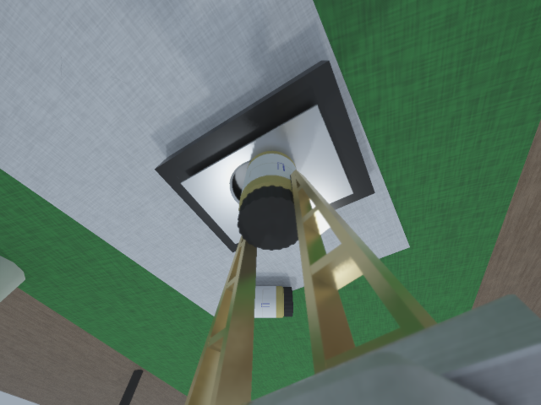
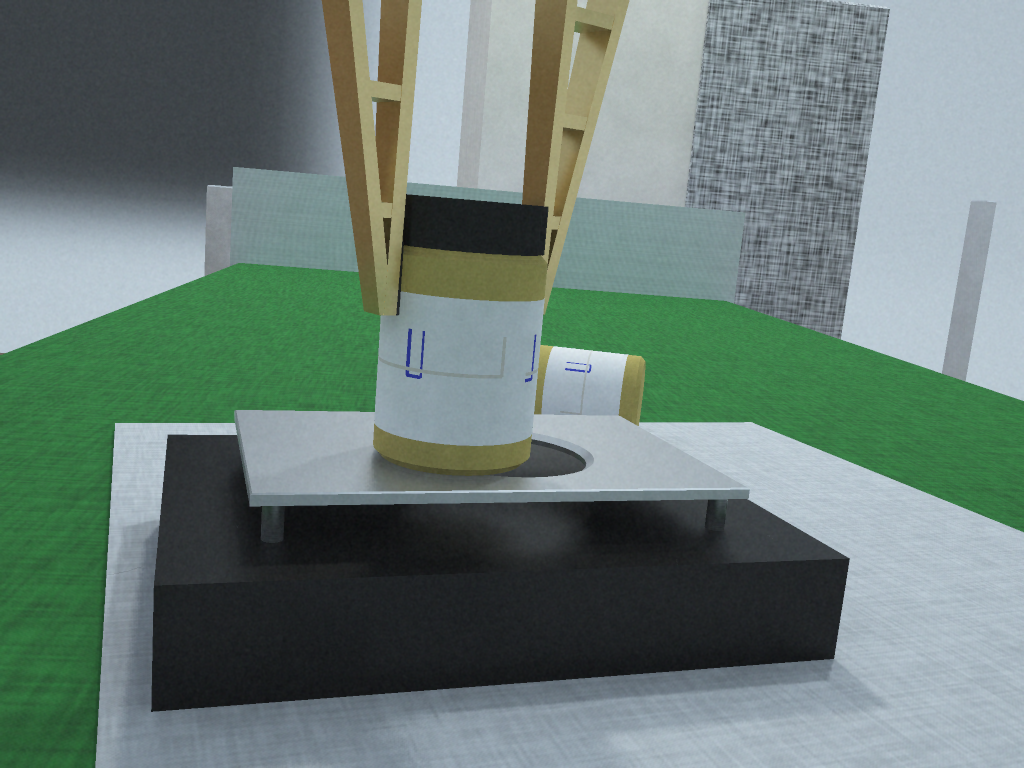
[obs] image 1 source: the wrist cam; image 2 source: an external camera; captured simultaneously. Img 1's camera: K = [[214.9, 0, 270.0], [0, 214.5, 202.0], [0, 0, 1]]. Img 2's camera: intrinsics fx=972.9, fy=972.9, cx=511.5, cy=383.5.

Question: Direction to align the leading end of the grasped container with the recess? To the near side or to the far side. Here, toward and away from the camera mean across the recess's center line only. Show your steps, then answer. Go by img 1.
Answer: Img 1: leading end at (271,174), recess at (259,187)
Img 2: leading end at (451,455), recess at (499,450)
Let g be the gap along the axis, d the offset away from img 1's camera, and s the offset to the right in img 1
s ≈ 9.4 mm
In img 1 it looks -12.0 mm out along the axis: 0.5 g + 0.87 d - 0.05 s = -12.0
In img 2 it looks -2.5 mm out along the axis: 0.97 g + 0.24 d + 0.06 s = -2.5
Solving: g = 0.1 mm, d = -13.3 mm
Answer: Far side
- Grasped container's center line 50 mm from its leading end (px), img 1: (271,209)
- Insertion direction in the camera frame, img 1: [0.00, -0.55, 0.83]
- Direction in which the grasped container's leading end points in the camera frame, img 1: [0.00, -0.55, 0.83]
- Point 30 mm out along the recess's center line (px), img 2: (509,341)
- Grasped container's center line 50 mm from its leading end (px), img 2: (466,264)
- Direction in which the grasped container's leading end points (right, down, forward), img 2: [-0.09, 0.98, 0.18]
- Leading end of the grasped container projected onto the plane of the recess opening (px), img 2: (451,456)
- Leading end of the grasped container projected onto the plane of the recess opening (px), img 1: (271,174)
